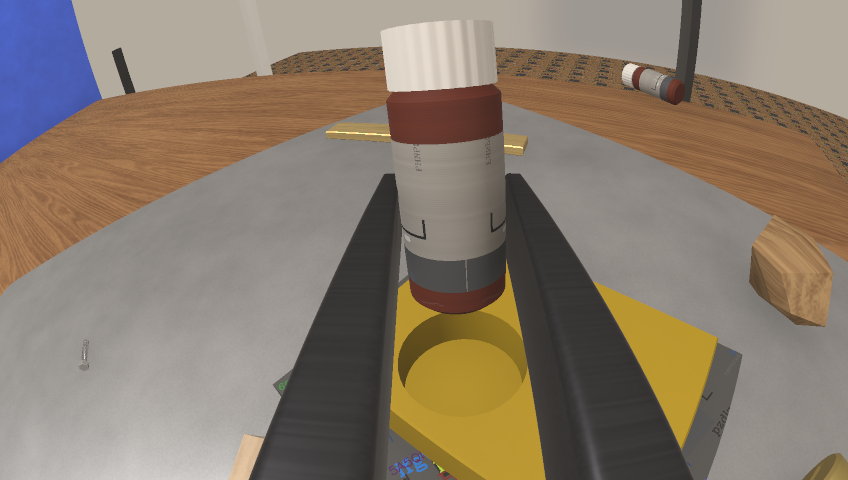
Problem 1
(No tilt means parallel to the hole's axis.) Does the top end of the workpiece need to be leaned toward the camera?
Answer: Yes
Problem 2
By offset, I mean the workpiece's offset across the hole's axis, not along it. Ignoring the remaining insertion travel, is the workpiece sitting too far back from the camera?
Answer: Yes.
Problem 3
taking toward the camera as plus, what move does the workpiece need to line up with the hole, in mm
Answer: +10.7 mm
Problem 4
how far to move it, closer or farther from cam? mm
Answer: closer, 10.7 mm
